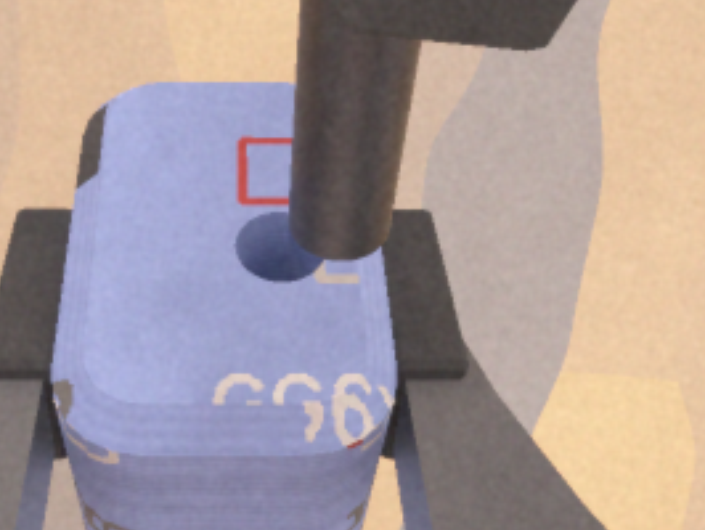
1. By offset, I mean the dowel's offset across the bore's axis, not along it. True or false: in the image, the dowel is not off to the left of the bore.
True
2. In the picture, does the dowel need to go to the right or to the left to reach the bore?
It needs to go to the left.
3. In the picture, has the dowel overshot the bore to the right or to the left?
It has overshot to the right.
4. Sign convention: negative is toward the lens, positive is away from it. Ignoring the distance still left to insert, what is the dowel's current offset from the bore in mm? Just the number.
-6.7
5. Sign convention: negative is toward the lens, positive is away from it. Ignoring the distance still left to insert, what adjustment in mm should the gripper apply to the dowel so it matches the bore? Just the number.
6.7
